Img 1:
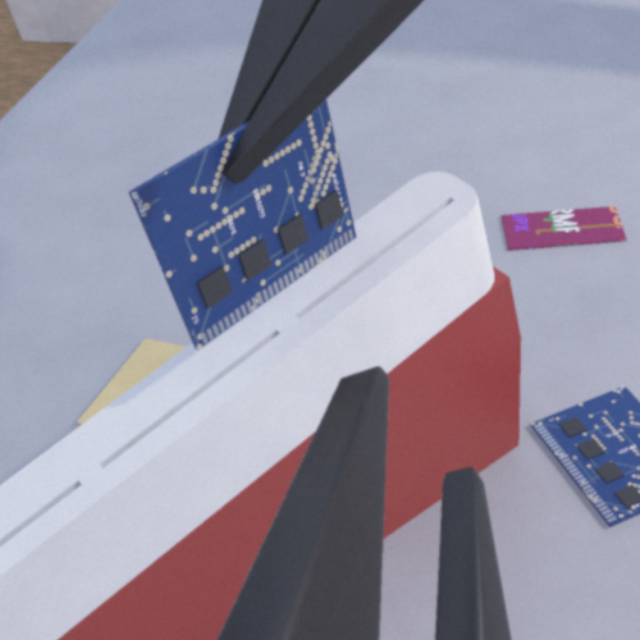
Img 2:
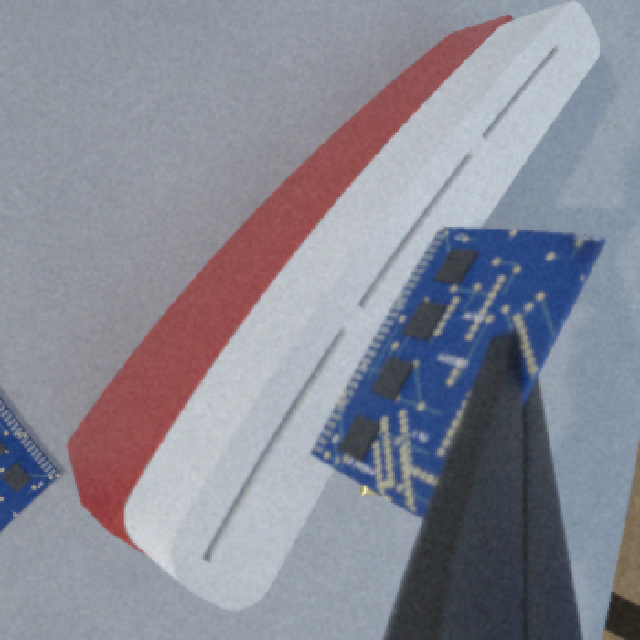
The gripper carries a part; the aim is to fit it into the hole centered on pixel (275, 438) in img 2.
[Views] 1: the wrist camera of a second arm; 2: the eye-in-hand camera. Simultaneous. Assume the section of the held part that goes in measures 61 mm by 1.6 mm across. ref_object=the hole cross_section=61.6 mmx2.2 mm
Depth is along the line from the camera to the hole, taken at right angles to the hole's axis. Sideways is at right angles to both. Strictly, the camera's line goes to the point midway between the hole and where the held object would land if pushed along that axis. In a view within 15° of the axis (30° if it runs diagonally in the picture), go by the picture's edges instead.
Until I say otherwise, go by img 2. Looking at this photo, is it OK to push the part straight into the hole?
Not yet. Tilt the part's rear end 9° up in the image and 2° farther from the camera, pivoting on its leading end. Roll it 9° clockwise, as seen from its rear end. Move the part 24.6 mm down in the image and 18.8 mm closer to the camera. Then guide it straight in.
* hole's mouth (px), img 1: (377, 256)
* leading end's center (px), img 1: (280, 290)
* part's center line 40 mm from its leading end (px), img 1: (239, 159)
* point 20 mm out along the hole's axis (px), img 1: (358, 203)
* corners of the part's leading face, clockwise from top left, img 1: (197, 346), (350, 237), (354, 239), (201, 348)
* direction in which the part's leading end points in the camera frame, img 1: [0.10, 0.65, 0.75]
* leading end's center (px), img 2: (377, 335)
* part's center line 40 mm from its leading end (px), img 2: (505, 369)
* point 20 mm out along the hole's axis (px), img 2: (326, 450)
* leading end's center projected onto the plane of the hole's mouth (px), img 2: (352, 336)
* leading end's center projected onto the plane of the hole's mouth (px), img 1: (291, 312)
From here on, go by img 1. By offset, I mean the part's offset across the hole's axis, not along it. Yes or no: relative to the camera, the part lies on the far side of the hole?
No
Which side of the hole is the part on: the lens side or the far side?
the lens side
